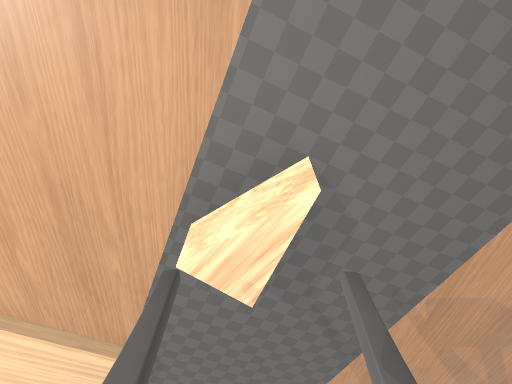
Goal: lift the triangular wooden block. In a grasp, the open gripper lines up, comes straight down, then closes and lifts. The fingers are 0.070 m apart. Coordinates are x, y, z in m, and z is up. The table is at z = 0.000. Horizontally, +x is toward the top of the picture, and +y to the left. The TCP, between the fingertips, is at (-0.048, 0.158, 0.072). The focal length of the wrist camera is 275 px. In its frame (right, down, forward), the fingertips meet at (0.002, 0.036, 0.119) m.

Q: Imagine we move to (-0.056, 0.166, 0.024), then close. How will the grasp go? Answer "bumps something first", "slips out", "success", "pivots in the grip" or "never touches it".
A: success

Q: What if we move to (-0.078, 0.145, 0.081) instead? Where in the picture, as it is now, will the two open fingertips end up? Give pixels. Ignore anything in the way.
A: (211, 337) and (364, 340)

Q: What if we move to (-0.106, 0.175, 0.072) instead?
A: (164, 350) and (294, 352)

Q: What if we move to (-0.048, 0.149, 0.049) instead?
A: (209, 240) and (348, 241)
